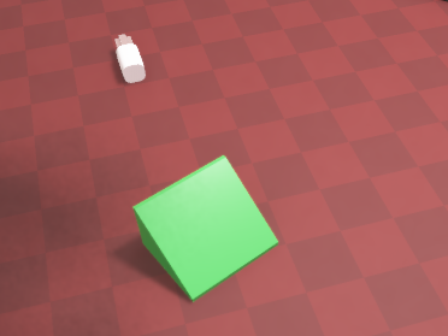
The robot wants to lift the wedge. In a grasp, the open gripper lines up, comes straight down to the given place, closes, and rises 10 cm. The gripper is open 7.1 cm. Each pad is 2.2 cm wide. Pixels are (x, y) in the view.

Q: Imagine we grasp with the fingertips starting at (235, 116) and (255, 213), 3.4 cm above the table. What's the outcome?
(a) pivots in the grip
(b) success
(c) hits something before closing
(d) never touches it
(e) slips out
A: d
